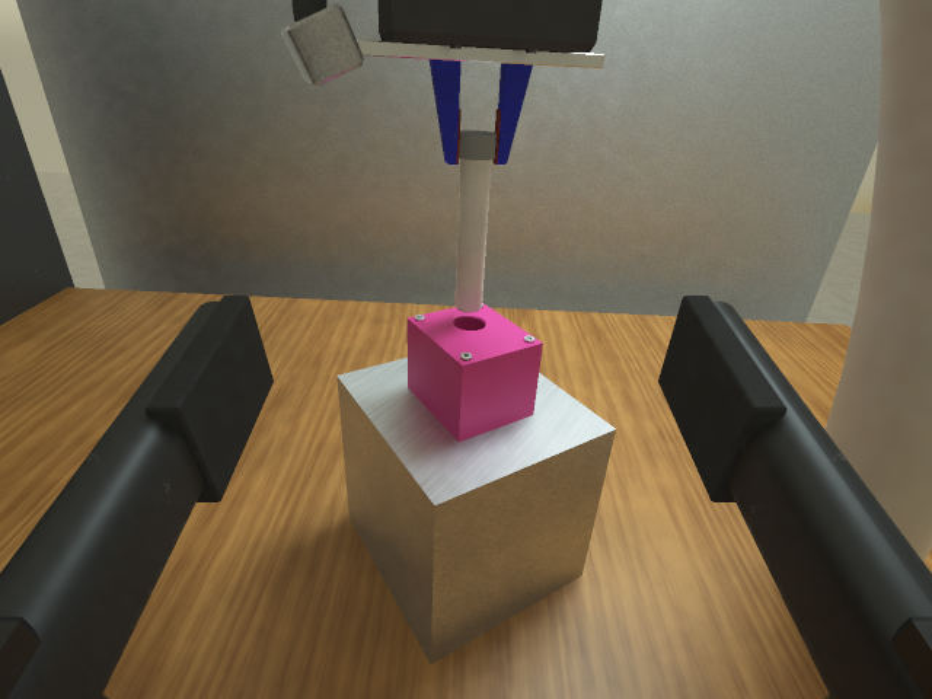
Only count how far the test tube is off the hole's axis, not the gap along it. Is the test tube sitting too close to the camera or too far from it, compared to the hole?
Too far
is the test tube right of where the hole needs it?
no
